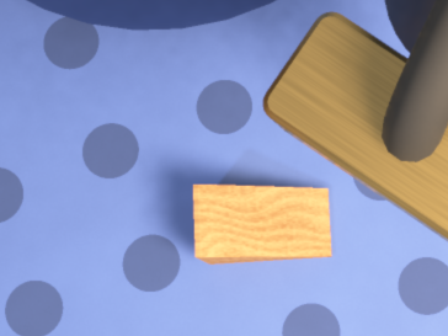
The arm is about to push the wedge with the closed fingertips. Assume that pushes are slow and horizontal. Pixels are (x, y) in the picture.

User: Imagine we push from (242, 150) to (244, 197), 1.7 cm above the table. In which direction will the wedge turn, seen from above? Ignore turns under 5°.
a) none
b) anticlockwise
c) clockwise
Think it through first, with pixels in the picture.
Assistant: In the picture, it goes mostly down.
The center of mass is at (249, 224).
The push's line passes through the center of mass.
Pushing down, through the center of mass, slides it with almost no turn.
Answer: a
